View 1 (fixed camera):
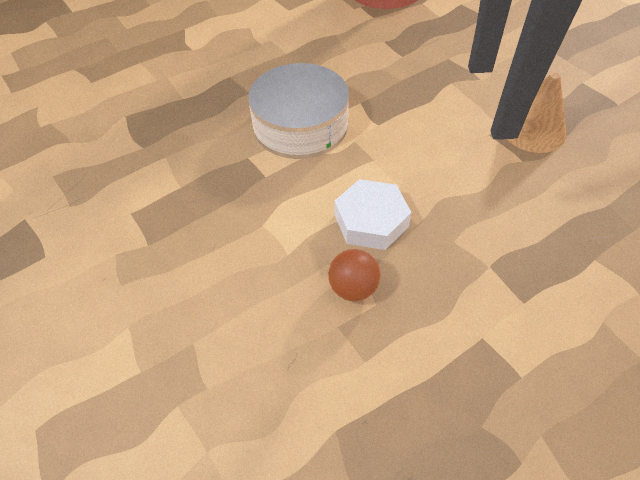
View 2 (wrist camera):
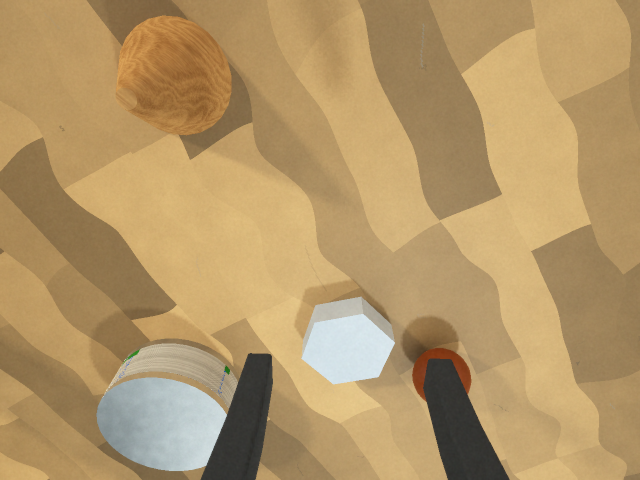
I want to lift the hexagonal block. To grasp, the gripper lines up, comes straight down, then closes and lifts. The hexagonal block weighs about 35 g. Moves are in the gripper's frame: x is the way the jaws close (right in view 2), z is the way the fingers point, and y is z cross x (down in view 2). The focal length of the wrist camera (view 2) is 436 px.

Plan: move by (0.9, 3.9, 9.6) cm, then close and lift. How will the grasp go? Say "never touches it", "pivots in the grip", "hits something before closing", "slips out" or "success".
slips out
